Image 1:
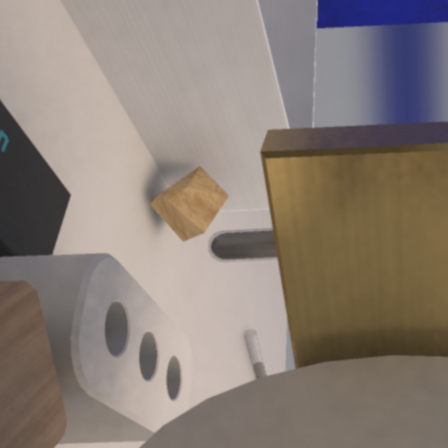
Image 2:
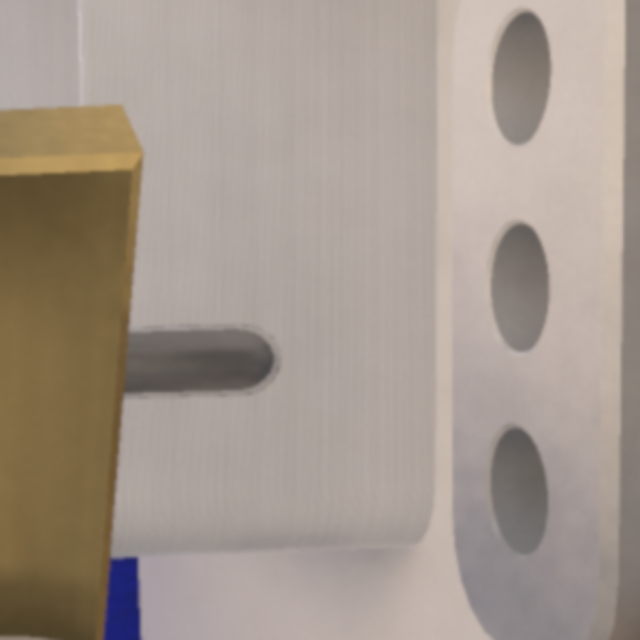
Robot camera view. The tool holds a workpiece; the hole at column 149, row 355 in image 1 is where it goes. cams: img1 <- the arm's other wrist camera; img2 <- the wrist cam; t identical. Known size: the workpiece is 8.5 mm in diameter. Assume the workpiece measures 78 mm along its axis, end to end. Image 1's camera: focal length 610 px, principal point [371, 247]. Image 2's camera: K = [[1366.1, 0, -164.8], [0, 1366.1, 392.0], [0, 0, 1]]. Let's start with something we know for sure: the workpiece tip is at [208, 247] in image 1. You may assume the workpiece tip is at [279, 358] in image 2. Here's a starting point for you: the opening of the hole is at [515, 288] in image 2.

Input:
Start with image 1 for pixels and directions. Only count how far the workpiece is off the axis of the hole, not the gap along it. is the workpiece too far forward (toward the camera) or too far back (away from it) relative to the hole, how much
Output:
too far back, 3.4 mm
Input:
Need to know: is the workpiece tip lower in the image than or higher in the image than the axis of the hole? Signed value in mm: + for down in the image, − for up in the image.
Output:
-27.6
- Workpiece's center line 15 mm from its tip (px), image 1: [264, 244]
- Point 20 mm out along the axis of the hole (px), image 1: [226, 353]
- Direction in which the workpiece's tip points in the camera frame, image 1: [-1.00, 0.05, 0.01]
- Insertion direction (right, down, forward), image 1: [-1.00, 0.04, 0.03]
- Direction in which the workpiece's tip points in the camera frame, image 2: [1.00, -0.03, -0.05]
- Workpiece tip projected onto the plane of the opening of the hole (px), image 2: [407, 353]
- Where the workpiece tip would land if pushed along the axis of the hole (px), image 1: [153, 249]
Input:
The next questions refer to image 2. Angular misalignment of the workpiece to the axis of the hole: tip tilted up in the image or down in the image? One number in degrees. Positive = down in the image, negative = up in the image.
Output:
0.7
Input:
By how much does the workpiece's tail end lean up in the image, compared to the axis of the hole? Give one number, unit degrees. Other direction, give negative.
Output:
0.7
